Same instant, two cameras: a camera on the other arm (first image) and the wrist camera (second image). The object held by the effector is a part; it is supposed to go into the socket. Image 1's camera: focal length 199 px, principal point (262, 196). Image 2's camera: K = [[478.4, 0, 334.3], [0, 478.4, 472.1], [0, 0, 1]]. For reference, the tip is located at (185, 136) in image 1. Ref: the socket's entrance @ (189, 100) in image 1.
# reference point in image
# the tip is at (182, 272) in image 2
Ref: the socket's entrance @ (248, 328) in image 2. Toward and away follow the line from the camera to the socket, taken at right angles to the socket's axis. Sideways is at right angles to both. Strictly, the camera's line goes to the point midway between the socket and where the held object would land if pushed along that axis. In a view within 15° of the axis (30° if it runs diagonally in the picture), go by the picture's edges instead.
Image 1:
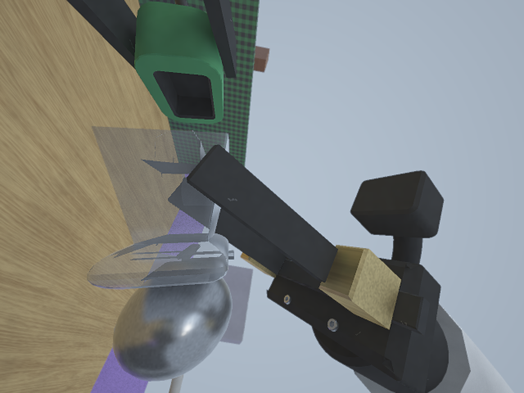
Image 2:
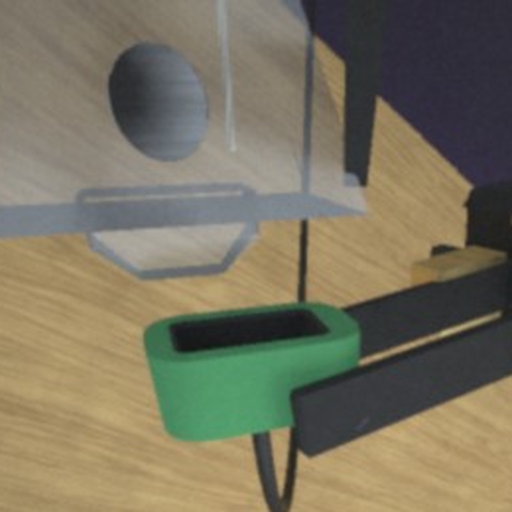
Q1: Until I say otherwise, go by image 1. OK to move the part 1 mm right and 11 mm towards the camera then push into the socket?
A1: Yes. It's already straight, so go ahead.
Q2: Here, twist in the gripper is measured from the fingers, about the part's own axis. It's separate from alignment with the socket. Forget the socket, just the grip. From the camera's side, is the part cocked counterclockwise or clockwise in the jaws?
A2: counterclockwise
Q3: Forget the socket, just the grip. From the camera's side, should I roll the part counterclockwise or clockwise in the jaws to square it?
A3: clockwise
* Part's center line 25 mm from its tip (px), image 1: (184, 195)
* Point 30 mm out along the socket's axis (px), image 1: (188, 177)
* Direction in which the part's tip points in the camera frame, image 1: [-0.02, -0.99, 0.10]
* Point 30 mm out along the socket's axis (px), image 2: (226, 139)
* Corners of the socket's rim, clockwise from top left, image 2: (172, 324), (304, 308), (328, 332), (179, 352)
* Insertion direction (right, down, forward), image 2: [0.01, 0.81, 0.59]
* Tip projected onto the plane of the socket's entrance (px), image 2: (192, 329)
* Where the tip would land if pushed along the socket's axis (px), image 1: (186, 113)
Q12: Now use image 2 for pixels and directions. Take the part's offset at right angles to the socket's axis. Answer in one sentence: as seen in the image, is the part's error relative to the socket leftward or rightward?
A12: Its error is leftward.
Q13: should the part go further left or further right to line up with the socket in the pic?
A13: further right
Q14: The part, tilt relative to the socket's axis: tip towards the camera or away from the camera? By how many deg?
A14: 0°
